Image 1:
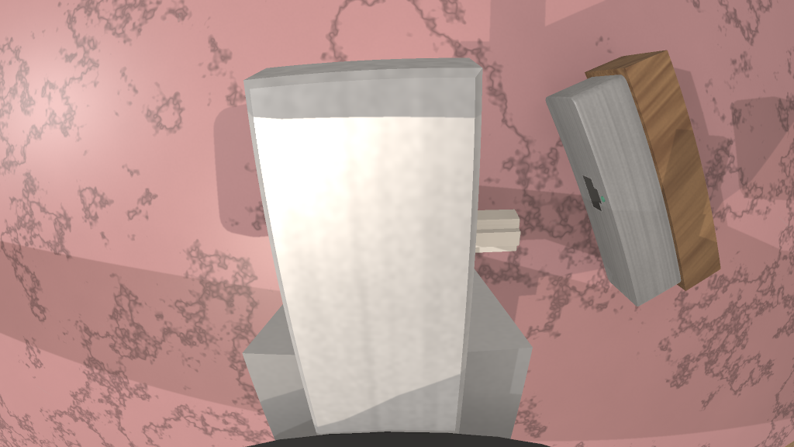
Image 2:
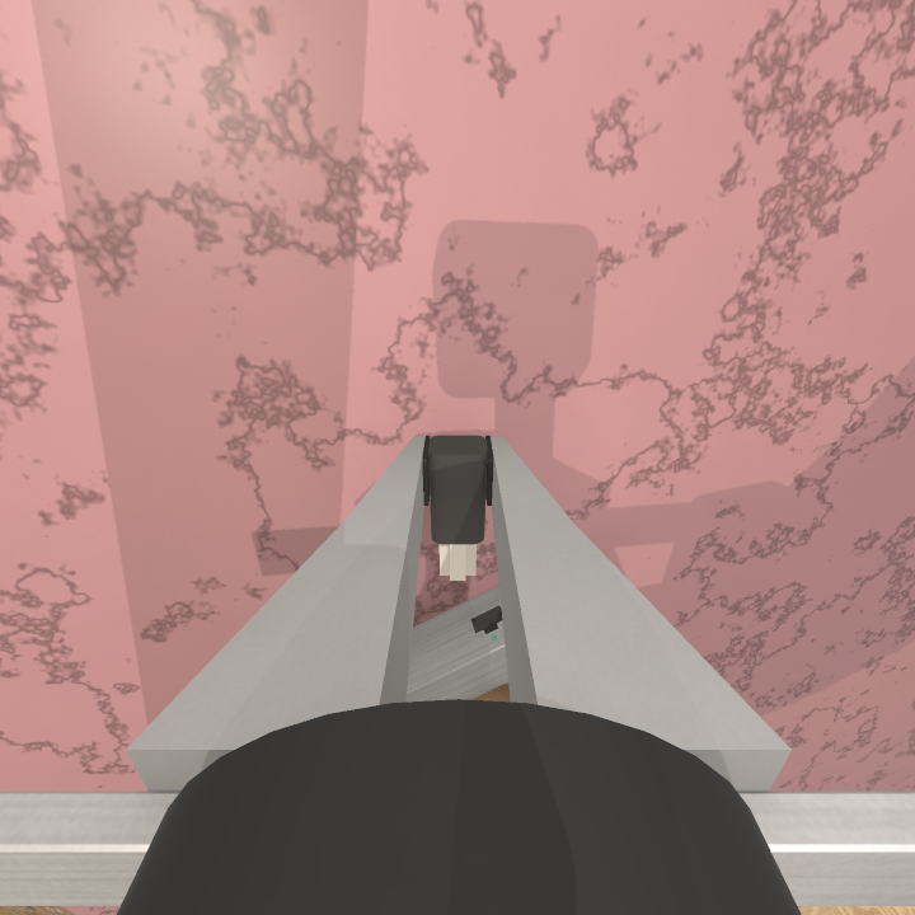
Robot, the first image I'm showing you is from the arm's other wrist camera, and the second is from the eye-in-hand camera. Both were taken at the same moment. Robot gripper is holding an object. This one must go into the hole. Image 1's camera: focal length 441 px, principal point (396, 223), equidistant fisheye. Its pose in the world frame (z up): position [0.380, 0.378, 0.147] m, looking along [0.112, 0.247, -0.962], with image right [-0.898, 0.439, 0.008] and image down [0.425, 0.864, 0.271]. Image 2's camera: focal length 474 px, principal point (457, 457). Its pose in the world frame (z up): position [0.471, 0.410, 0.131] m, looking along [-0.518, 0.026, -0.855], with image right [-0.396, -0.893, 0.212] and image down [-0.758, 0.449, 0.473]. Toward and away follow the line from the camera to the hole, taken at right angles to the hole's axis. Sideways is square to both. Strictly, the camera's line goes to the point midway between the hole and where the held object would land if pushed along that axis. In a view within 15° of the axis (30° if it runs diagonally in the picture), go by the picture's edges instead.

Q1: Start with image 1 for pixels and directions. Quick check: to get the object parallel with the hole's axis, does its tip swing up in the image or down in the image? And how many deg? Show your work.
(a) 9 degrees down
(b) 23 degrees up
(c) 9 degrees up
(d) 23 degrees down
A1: Tip at (516, 230)
10 mm back along its center line: (485, 231)
If it were straight, that would be at (488, 243)
The difference has a component of 12.1 px up in the image
At about 3.14 px/mm, that's 12.1 / 3.14 = 3.9 mm
Its tail end leans asin(3.9 / 10) = 23° that way, so its tip points down in the image
So: b
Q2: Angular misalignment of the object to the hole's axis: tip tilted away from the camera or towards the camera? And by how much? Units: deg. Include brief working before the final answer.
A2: If it were straight, the object would be seen about 83° from end-on
It's seen about 75° from end-on
Its tail end leans 83 - 75 = 8° towards the camera, so its tip points away from the camera
So: Away, 8 degrees
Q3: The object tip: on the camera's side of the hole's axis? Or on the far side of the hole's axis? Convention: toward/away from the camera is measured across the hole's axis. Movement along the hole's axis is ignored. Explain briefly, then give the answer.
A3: Image 1: tip at (516, 230), hole at (592, 193)
Image 2: tip at (457, 569), hole at (487, 619)
Let g be the gap along the axis, d the offset away from image 1's camera, and s the offset downward in image 1
s ≈ -0.1 mm
In image 1 it looks 27.1 mm out along the axis: 0.95 g + 0.31 d = 27.1
In image 2 it looks 18.2 mm out along the axis: 0.65 g + 0.74 d - 0.15 s = 18.2
Solving: g = 28.7 mm, d = -0.7 mm
So: Camera's side
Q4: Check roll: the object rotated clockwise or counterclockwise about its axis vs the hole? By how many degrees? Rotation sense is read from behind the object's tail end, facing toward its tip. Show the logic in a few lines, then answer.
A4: Across its tip, its midline runs from (514, 245) to (517, 213)
Matched to the hole, that would run from (515, 247) to (516, 212)
So it's rolled about 12° clockwise
So: Clockwise, 12 degrees
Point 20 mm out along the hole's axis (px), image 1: (540, 218)
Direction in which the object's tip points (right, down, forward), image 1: [1.00, -0.03, -0.02]
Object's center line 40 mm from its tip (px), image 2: (457, 462)
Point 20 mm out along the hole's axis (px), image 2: (466, 585)
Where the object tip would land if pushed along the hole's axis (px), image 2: (489, 620)
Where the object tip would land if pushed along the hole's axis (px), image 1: (592, 192)
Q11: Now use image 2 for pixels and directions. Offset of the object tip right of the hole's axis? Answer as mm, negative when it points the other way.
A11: 0.3
